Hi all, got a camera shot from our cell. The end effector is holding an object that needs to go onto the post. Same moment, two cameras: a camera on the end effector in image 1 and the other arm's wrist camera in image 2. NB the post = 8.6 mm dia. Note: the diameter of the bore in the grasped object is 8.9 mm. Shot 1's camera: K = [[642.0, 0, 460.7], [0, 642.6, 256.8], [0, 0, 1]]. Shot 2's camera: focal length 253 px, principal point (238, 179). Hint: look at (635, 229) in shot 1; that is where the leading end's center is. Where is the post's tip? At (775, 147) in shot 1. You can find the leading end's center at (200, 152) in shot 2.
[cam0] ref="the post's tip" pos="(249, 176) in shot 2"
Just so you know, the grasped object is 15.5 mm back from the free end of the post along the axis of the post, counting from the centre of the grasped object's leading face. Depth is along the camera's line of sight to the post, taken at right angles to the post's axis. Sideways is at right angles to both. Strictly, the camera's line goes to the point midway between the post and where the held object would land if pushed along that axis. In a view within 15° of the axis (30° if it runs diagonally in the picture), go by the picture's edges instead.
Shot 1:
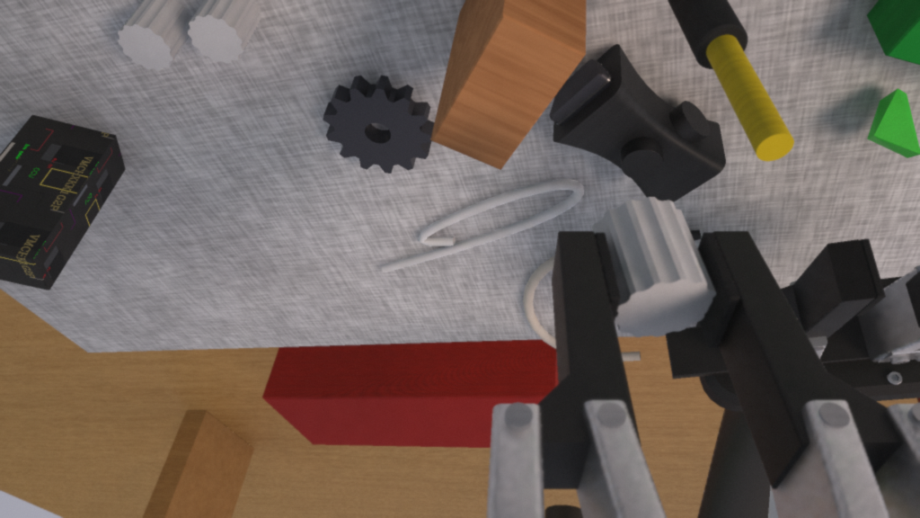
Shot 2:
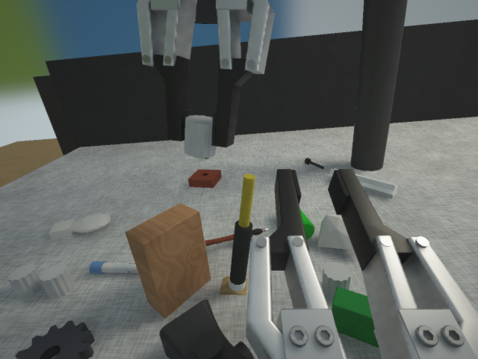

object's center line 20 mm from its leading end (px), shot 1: (660, 299)
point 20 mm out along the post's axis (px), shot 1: (807, 208)
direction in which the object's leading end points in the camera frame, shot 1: [-0.10, -0.78, 0.62]
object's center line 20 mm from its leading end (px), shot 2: (201, 123)
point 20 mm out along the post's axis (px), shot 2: (252, 150)
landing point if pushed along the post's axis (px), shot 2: (199, 172)
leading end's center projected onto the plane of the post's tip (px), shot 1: (622, 183)
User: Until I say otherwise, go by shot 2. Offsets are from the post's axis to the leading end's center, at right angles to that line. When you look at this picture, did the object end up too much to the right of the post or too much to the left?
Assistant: left
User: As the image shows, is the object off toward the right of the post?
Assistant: No
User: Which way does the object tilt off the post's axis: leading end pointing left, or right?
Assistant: left
